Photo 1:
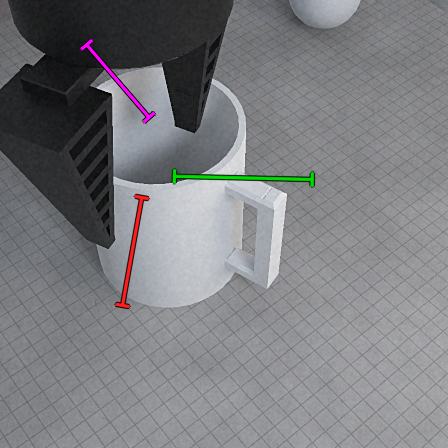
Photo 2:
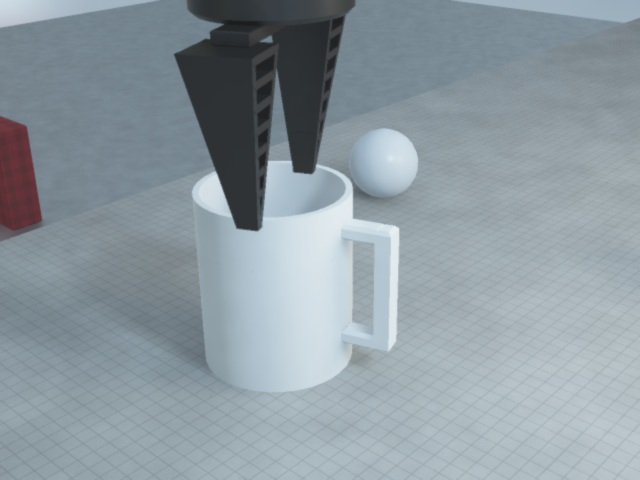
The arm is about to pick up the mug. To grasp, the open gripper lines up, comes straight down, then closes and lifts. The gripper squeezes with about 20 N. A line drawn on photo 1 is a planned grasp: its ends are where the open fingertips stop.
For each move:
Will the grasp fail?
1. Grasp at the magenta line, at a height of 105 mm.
Yes
